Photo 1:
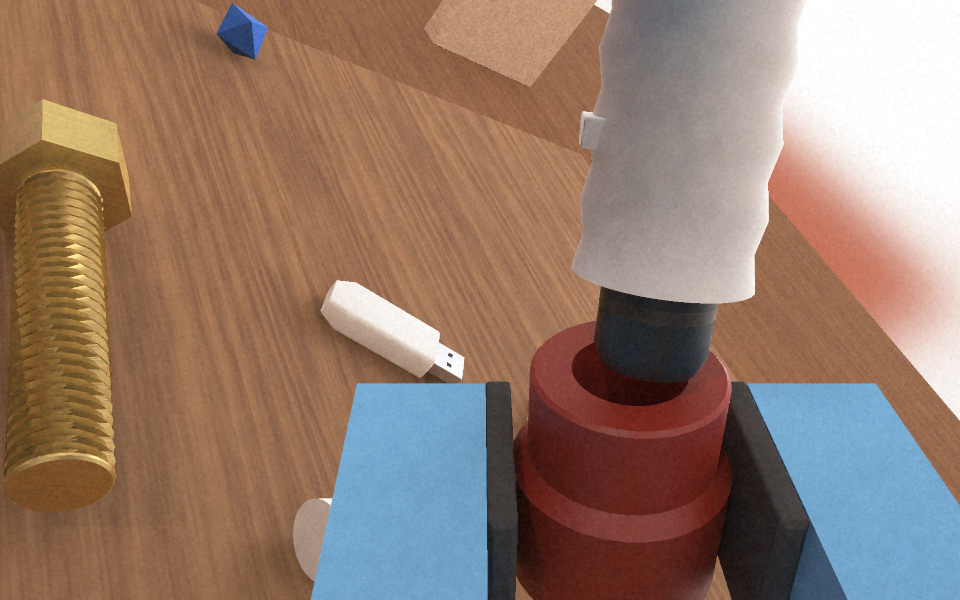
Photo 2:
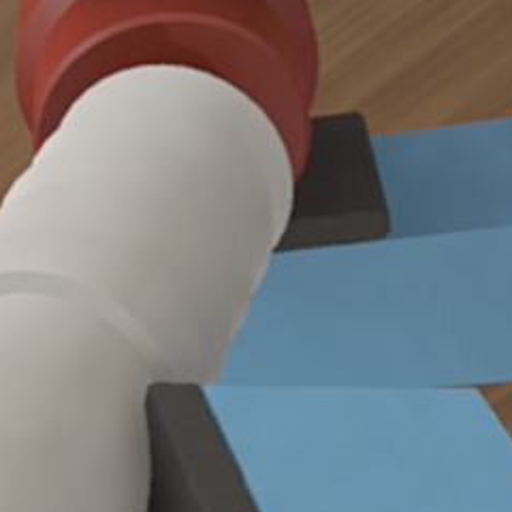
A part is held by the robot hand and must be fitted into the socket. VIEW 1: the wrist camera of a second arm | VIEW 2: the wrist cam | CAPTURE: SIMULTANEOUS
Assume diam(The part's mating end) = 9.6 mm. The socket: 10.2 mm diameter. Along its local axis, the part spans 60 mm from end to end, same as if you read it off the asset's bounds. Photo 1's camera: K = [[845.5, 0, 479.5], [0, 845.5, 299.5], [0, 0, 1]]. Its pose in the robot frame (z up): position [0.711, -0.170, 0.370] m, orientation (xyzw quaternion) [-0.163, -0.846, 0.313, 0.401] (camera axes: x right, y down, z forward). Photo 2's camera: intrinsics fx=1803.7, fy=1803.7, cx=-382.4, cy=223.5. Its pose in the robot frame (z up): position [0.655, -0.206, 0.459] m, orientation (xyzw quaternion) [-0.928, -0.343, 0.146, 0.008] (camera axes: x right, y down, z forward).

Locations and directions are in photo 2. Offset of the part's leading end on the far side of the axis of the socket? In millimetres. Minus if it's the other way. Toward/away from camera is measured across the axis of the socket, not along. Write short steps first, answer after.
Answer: Photo 2: tip at (196, 132), socket at (169, 139)
Photo 1: tip at (647, 364), socket at (629, 370)
Let g be the gap along the axis, d the offset away from photo 2's camera, and s the offset to the right in photo 2
s ≈ 1.7 mm
In photo 2 it looks -0.2 mm out along the axis: 0.45 g + 0.89 d - 0.01 s = -0.2
In photo 1 it looks 0.6 mm out along the axis: 0.82 g - 0.09 d - 0.57 s = 0.6
Solving: g = 1.8 mm, d = -1.1 mm
So: -1.1
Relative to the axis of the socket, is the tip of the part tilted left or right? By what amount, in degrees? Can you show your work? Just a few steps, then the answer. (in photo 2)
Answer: Tip at (196, 132)
30 mm back along its center line: (66, 355)
If it were straight, that would be at (226, 397)
The difference has a component of 155.0 px left
At about 20.51 px/mm, that's 155.0 / 20.51 = 7.6 mm
Its tail end leans asin(7.6 / 30) = 15° that way, so its tip points right
So: Right, 15 degrees
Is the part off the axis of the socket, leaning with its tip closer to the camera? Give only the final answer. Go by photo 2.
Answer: No
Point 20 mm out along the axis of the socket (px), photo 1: (653, 155)
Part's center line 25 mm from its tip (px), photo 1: (695, 61)
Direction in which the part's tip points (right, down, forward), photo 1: [-0.09, 0.95, 0.28]
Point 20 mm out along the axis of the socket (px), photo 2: (181, 297)
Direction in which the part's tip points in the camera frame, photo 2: [0.47, -0.42, 0.78]
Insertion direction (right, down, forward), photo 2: [0.22, -0.48, 0.85]
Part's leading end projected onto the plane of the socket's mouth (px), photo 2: (195, 120)
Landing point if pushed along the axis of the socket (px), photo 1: (645, 382)
